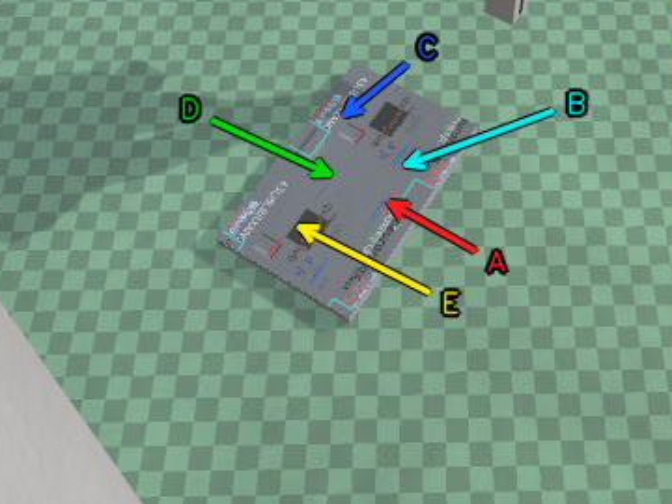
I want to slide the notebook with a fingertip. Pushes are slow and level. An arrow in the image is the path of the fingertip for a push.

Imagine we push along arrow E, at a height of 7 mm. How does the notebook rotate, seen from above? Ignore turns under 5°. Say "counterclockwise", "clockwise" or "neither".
clockwise
